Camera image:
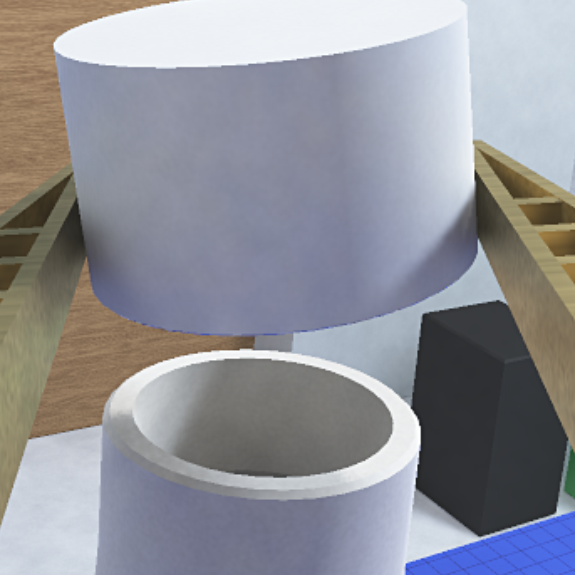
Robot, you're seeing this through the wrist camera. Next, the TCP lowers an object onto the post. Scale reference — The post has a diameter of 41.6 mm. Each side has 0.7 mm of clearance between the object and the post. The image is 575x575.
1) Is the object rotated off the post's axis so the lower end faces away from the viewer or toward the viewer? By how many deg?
Away, 1 degree
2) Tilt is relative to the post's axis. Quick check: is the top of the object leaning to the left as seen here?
Yes.
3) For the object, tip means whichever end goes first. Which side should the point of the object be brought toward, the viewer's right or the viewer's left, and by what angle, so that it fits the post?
The viewer's left, 10°
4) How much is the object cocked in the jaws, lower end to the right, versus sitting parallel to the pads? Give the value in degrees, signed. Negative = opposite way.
2
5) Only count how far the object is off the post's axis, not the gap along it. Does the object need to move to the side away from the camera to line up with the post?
Yes
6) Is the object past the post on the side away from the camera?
No
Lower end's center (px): (285, 257)
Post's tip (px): (264, 412)
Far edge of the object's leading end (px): (289, 198)
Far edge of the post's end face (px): (269, 350)
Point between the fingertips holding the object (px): (278, 175)
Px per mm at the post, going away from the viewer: 3.4
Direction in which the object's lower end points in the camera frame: [0.08, 0.94, 0.34]
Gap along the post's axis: 23.3 mm
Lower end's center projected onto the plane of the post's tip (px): (271, 429)
